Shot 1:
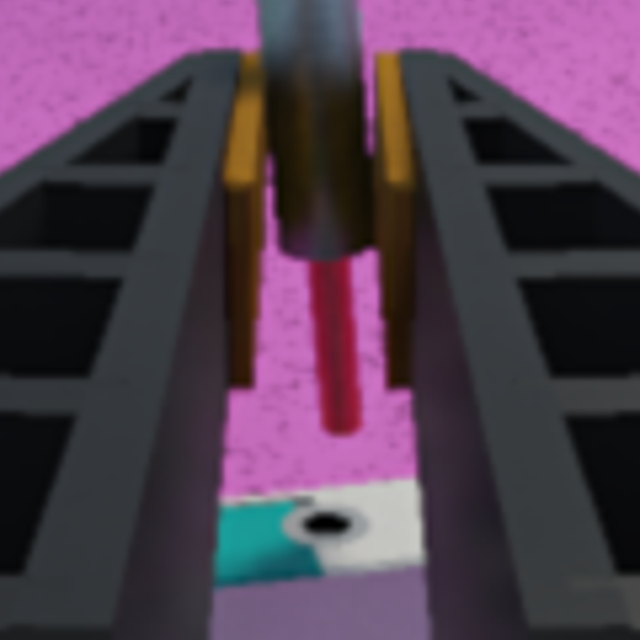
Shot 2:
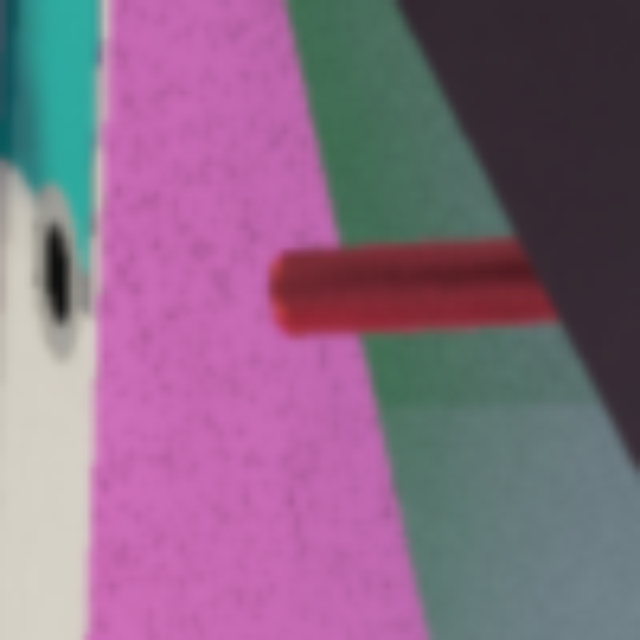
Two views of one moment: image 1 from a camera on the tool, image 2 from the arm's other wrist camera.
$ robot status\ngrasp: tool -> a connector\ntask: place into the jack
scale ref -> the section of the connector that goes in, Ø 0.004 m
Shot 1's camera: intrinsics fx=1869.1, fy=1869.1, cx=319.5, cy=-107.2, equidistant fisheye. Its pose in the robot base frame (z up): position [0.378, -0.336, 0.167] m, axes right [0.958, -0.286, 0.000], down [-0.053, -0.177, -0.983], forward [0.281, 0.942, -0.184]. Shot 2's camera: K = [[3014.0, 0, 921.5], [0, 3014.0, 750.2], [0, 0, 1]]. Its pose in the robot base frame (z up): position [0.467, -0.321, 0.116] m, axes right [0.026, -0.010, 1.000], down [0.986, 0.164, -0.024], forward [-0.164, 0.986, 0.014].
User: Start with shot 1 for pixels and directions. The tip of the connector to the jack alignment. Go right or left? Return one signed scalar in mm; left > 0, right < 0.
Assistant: 1.4
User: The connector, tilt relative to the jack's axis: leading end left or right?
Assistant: Right
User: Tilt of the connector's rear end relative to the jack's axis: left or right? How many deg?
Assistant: 4° left
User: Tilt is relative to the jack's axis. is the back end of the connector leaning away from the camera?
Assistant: yes
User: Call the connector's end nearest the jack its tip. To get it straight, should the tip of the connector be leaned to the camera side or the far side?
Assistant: Lean it 3° to the far side.
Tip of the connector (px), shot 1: (342, 431)
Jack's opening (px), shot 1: (326, 524)
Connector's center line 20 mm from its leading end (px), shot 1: (325, 223)
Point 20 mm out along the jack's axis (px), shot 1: (326, 330)
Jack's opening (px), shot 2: (56, 273)
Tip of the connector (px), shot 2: (272, 294)
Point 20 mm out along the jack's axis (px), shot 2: (499, 263)
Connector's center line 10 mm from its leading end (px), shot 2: (496, 282)
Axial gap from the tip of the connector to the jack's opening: 9.8 mm
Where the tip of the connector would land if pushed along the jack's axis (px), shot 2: (53, 299)
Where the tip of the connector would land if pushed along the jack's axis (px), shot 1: (342, 525)
